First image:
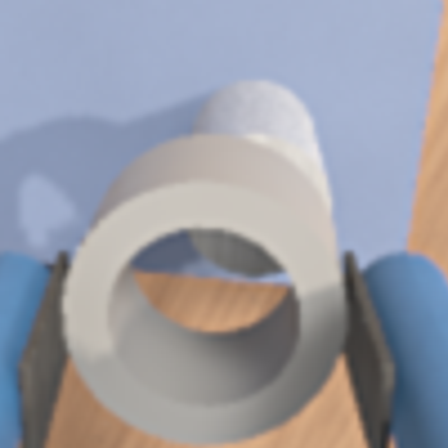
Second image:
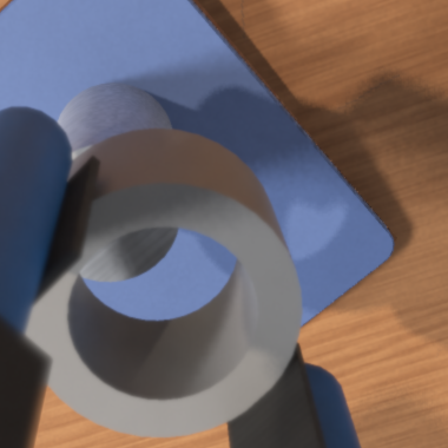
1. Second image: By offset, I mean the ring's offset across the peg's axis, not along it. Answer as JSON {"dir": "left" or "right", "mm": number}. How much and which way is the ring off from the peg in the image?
{"dir": "right", "mm": 6}
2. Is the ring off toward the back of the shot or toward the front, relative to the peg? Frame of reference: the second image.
Toward the back
